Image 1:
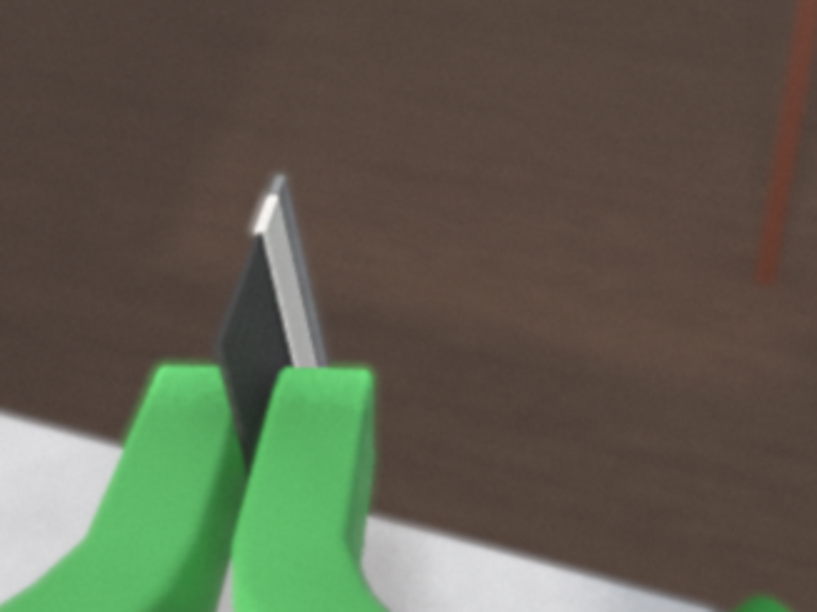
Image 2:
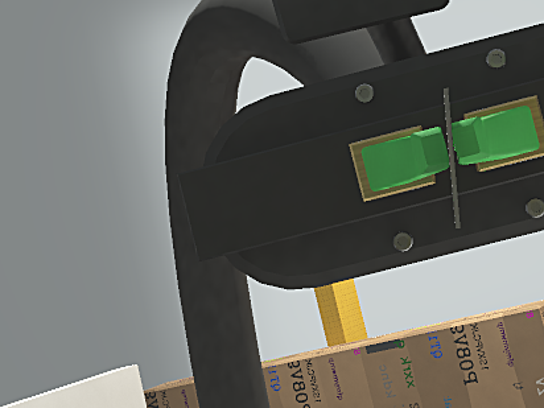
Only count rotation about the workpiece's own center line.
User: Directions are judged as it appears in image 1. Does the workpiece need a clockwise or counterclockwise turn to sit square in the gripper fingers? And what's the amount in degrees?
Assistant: 10 deg clockwise
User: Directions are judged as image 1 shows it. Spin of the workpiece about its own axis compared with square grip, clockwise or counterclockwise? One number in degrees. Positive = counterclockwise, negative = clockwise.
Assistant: 10
